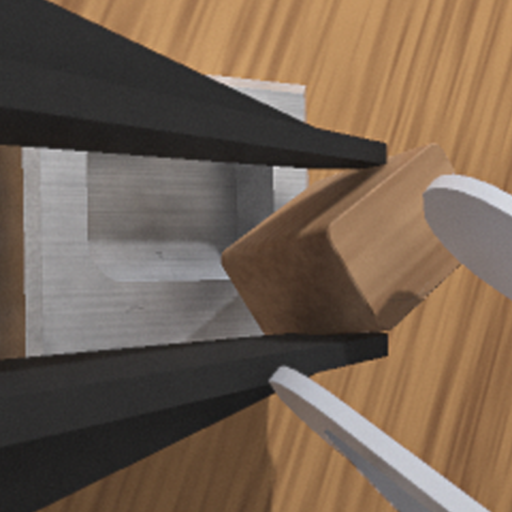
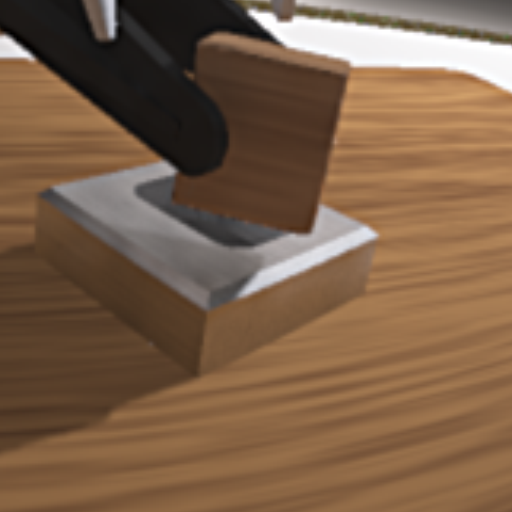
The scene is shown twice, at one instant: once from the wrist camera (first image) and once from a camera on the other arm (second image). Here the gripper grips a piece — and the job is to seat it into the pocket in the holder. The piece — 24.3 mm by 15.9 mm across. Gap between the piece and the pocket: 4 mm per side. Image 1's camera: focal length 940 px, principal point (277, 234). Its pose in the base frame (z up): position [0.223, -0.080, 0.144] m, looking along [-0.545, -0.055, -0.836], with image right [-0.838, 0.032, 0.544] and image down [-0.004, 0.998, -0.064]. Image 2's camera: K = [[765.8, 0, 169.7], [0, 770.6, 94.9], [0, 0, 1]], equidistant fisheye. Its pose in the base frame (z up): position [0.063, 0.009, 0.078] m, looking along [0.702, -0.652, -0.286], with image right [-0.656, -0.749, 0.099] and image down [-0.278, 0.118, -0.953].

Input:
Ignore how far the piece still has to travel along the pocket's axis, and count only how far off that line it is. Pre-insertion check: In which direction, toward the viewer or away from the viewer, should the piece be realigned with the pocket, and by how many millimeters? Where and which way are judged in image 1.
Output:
Toward the viewer, 13.6 mm

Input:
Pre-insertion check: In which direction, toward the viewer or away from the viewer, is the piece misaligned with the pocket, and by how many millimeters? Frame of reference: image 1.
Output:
Away from the viewer, 13.6 mm

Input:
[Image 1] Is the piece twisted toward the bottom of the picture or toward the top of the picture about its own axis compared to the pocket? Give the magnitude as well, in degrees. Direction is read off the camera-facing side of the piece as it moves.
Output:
down, 32 degrees

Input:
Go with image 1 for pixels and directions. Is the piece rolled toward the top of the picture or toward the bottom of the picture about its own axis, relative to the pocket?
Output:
down

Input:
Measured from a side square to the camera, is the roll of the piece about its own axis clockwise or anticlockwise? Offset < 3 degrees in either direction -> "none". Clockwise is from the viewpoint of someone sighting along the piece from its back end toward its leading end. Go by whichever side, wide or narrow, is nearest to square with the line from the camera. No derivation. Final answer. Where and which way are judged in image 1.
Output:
anticlockwise

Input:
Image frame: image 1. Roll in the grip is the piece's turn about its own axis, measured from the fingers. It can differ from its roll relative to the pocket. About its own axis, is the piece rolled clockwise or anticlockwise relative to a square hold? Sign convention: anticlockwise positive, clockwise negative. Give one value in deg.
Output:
32

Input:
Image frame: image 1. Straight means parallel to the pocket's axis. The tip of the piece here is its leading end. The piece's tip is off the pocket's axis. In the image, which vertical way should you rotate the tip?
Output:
Up

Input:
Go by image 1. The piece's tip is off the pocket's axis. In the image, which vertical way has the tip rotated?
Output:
Down

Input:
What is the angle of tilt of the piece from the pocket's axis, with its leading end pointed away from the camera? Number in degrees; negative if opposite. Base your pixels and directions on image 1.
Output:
-1
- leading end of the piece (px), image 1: (297, 258)
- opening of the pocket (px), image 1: (186, 202)
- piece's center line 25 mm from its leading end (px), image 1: (402, 235)
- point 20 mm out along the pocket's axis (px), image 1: (254, 189)
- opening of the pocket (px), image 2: (219, 205)
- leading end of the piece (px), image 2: (247, 205)
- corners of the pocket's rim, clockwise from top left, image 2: (121, 187), (206, 166), (319, 222), (235, 254)
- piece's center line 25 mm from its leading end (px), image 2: (275, 64)
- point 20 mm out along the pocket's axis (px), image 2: (232, 108)
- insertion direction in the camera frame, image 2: [-0.10, 0.95, 0.29]
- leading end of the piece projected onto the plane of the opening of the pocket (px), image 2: (241, 247)
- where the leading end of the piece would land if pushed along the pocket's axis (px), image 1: (268, 260)

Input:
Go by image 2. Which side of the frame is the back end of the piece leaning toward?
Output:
Right

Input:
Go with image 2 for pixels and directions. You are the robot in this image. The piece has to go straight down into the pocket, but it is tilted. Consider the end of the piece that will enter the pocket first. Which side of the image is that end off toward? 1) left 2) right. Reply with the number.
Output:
1
